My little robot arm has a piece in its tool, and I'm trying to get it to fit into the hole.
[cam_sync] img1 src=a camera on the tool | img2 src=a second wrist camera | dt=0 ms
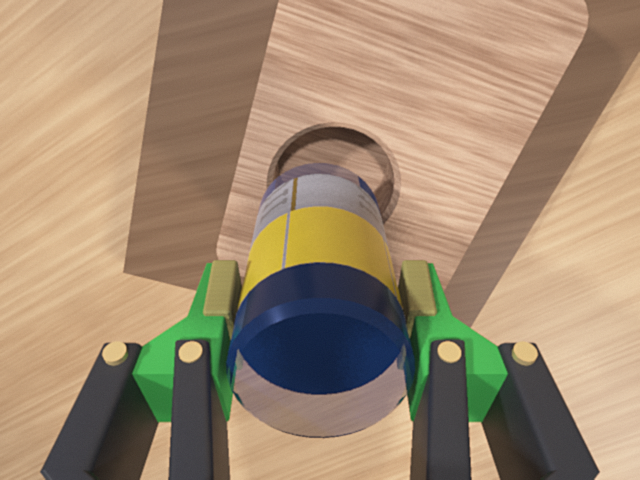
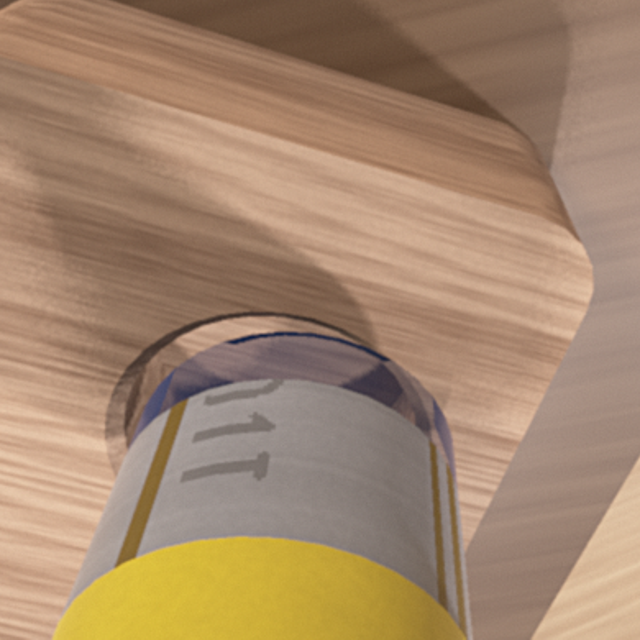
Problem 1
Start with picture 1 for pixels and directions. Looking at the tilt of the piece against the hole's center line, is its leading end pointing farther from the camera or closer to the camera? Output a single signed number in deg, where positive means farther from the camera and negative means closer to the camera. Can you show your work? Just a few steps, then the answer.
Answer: If it were straight, the piece would be seen about 28° from end-on
It's seen about 28° from end-on
Its rear end leans 28 - 28 = 0°
Answer: 0

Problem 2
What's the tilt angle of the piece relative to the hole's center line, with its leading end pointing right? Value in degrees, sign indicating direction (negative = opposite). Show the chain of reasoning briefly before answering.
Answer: Leading end at (318, 216)
50 mm back along its center line: (320, 313)
If it were straight, that would be at (318, 316)
The difference has a component of 1.5 px right
At about 4.18 px/mm, that's 1.5 / 4.18 = 0.4 mm
Its rear end leans asin(0.4 / 50) = 0° that way
Answer: 0

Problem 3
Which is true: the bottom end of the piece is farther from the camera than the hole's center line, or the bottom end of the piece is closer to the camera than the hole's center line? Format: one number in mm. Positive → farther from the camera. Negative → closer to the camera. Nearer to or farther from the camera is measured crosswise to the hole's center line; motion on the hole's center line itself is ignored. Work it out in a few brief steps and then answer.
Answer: Picture 1: leading end at (318, 216), hole at (333, 187)
Picture 2: leading end at (298, 451), hole at (269, 449)
Let g be the gap along the axis, d the offset away from picture 1's camera, and s the offset to the right in picture 1
s ≈ -5.0 mm
In picture 1 it looks 9.0 mm out along the axis: 0.43 g + 0.9 d + 0.03 s = 9.0
In picture 2 it looks -0.3 mm out along the axis: 0.67 g - 0.73 d + 0.17 s = -0.3
Solving: g = 7.8 mm, d = 6.4 mm
Answer: +6.4

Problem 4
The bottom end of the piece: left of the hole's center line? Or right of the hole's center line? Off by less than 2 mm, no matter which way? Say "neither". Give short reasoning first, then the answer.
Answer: Leading end at (318, 216), hole at (333, 187)
Gap along the axis ≈ 7.9 mm
Pushed straight in, it lands at (319, 205)
Its miss has a component of 15.2 px left
Scale that way ≈ 3.01 px/mm
Offset = 15.2 / 3.01 = 5.0 mm
Answer: Left
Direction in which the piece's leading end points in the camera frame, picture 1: [-0.01, -0.50, 0.86]
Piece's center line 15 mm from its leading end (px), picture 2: (284, 546)
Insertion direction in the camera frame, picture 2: [-0.01, -0.46, 0.89]
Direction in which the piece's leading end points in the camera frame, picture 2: [0.00, -0.48, 0.88]
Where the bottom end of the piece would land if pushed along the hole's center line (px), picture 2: (303, 411)

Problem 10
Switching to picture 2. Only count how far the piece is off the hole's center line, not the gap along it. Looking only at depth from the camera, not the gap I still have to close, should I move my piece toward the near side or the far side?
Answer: Toward the far side.

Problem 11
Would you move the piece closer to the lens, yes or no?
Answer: No
